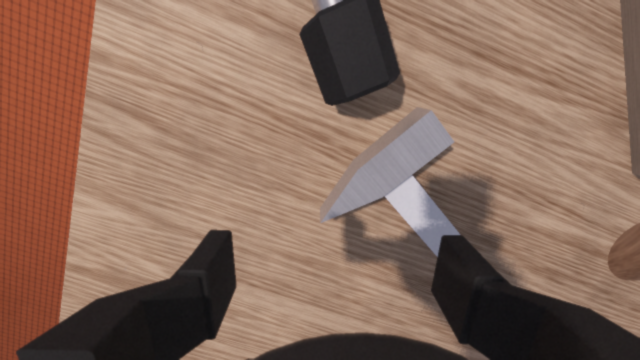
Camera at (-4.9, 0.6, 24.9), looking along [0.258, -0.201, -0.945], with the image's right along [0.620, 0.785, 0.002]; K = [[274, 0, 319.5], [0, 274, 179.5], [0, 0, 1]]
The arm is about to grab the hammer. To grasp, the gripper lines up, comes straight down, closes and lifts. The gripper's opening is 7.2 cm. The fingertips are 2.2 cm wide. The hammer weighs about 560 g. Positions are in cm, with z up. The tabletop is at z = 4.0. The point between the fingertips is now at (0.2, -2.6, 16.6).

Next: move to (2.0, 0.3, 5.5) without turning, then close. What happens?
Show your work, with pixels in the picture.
Open fingertips: (324, 164) and (421, 167)
Their height above the table: 1.5 cm
Way in: a finger hits the hammer at (432, 155).
Answer: A finger hits the hammer on the way in.
